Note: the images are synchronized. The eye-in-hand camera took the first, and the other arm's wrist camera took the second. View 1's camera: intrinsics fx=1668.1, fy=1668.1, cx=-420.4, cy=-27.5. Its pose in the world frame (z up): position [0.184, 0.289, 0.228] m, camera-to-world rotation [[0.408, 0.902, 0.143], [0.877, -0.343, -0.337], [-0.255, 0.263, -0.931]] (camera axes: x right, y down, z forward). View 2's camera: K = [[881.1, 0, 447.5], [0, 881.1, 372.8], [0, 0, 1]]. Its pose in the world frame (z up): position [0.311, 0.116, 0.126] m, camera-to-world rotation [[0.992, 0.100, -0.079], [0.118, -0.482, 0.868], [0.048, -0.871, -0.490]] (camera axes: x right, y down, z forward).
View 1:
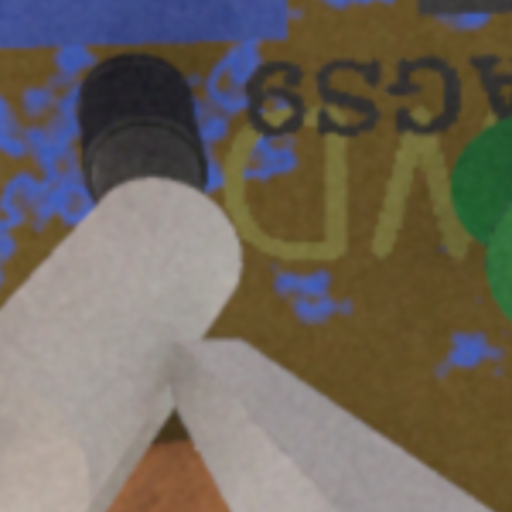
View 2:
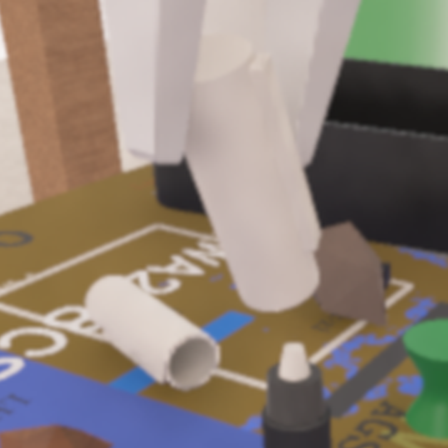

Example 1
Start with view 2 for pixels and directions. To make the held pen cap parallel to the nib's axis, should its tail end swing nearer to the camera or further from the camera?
further
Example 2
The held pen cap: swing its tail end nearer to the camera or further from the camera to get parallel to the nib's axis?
further
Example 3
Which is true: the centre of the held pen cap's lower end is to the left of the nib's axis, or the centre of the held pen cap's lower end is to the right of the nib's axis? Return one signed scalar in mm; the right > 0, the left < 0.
-2.1
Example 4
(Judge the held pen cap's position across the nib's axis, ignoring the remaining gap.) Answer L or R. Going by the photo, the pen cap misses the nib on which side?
L
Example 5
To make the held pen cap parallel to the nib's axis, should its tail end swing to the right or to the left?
right
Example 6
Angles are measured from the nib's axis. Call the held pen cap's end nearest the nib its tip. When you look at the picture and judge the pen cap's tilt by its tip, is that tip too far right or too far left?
The tip is too far right.
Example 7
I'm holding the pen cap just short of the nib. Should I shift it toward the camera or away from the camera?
I should shift it toward the camera.
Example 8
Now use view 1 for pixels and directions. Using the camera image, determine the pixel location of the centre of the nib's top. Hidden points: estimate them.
(153, 223)
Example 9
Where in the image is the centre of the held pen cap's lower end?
(164, 248)
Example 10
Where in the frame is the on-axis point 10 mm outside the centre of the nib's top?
(159, 259)
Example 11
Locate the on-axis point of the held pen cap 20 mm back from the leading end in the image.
(103, 324)
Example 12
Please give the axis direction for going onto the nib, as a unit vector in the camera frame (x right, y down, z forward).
[0.25, -0.26, 0.93]
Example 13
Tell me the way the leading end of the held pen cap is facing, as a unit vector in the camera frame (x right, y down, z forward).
[0.57, -0.24, 0.79]
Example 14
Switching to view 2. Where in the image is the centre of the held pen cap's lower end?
(279, 284)
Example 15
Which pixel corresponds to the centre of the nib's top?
(293, 347)
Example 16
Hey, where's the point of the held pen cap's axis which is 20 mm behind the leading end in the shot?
(251, 202)
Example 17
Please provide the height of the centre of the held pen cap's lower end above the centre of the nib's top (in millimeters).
13.2
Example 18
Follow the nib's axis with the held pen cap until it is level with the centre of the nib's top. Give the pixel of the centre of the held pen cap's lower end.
(282, 343)
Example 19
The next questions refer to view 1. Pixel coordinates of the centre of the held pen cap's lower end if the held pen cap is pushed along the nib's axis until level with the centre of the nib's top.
(155, 199)
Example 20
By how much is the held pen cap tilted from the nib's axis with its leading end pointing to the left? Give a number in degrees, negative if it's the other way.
-20
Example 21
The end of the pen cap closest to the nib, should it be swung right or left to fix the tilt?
It should be swung left.
